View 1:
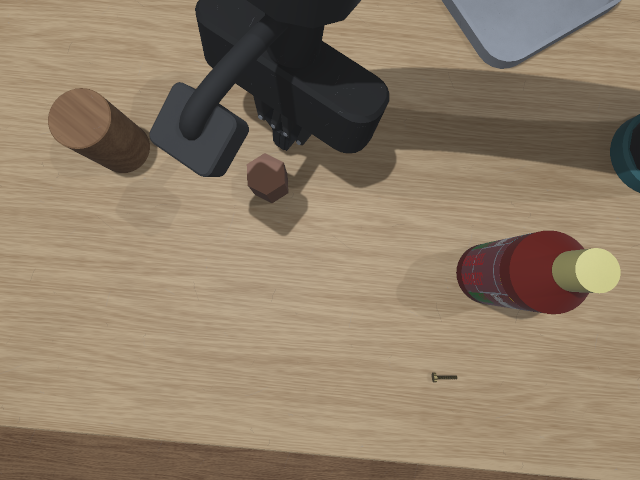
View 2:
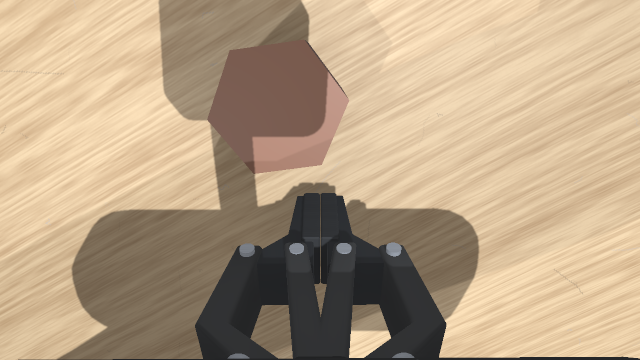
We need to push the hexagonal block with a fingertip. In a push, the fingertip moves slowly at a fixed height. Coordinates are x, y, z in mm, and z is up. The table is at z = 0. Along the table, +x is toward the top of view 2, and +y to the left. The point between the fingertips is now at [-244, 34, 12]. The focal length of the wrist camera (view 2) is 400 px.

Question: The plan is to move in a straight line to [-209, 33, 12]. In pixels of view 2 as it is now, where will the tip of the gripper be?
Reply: [322, 124]

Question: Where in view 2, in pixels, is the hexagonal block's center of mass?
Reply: [283, 101]

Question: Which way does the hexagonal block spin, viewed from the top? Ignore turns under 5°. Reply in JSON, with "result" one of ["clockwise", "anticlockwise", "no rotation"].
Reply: {"result": "anticlockwise"}

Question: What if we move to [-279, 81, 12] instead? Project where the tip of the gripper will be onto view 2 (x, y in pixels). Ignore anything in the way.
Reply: [207, 292]

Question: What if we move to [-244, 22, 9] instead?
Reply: [351, 211]

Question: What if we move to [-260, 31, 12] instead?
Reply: [327, 252]

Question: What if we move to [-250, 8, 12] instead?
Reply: [387, 227]
